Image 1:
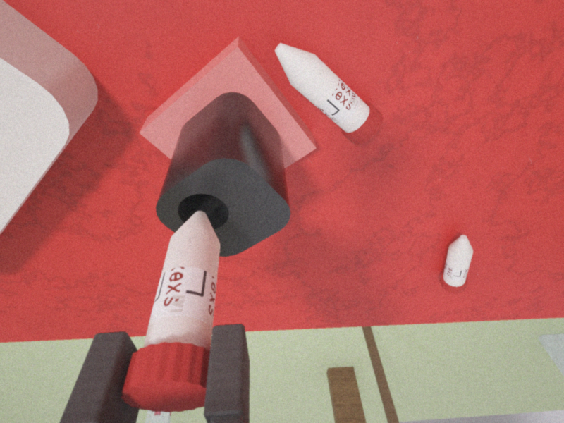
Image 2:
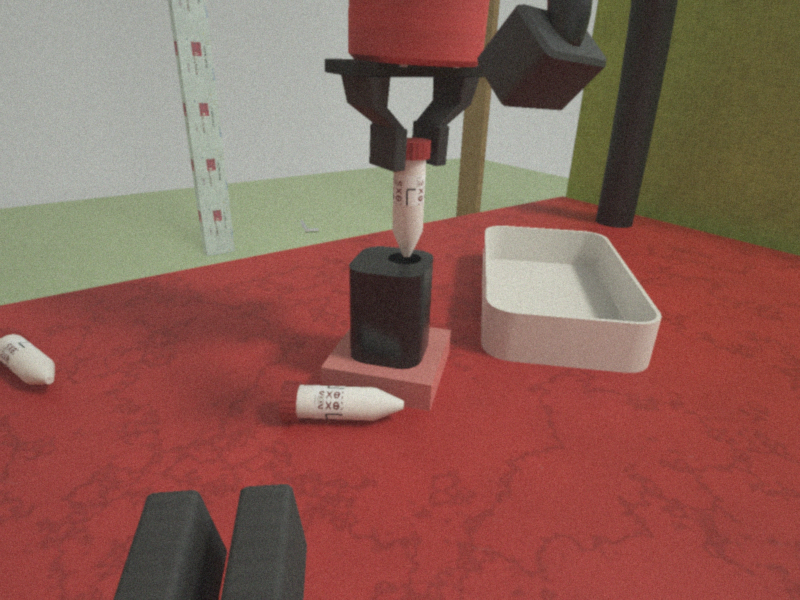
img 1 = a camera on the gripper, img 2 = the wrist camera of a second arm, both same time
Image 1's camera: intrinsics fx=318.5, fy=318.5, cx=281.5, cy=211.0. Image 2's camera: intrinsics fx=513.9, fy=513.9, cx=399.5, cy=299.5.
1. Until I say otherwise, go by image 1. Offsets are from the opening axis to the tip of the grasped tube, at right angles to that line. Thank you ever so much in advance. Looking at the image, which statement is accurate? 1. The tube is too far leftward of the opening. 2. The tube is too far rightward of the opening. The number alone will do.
1
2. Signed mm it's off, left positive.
1 mm
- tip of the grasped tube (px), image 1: (200, 215)
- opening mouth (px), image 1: (203, 213)
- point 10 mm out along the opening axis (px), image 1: (200, 231)
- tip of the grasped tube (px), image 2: (406, 255)
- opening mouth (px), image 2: (404, 258)
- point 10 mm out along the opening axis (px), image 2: (405, 241)
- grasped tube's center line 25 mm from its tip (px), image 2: (407, 213)
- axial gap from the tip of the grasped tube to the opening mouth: 1 mm
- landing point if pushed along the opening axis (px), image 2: (406, 258)
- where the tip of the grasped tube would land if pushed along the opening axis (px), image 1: (200, 212)
